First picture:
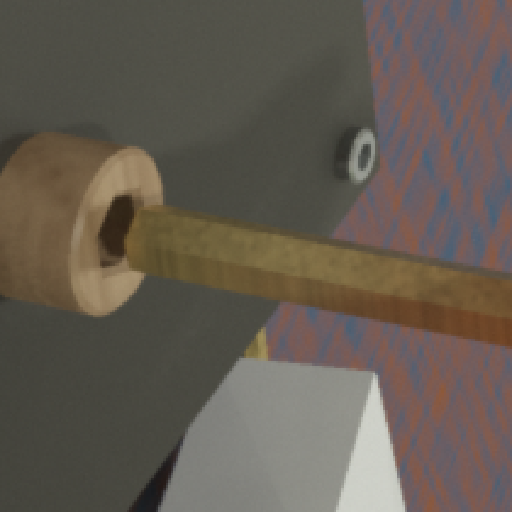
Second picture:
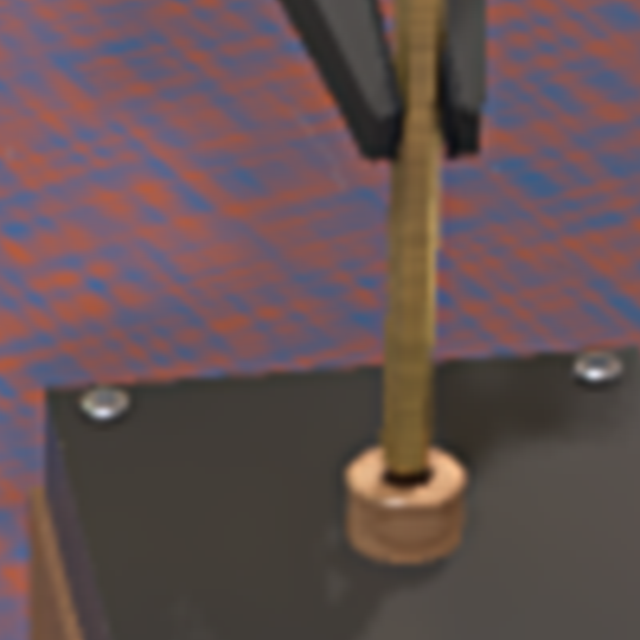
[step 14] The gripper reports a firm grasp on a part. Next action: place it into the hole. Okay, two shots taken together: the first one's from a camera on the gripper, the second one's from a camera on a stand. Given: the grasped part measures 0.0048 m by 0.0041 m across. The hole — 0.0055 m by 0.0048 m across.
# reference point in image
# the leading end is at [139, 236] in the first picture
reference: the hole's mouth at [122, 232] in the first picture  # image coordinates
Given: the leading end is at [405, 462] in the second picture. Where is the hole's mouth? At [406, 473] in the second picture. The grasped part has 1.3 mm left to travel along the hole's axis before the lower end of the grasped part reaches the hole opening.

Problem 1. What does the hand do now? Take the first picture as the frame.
It's lined up and straight, so guide it straight in.
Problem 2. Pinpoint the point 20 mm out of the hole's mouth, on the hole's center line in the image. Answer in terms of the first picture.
[397, 286]
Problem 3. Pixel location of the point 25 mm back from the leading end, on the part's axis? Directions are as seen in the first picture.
[486, 305]
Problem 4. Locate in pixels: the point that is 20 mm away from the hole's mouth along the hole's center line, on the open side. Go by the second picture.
[411, 294]
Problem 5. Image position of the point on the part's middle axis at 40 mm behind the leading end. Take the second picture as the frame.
[416, 98]
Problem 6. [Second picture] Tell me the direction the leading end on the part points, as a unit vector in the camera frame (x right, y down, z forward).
[-0.05, 0.89, 0.45]
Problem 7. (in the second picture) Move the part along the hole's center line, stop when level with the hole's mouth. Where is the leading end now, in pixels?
[405, 473]
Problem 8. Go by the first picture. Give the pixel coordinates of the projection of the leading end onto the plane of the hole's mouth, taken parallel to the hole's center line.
[123, 232]
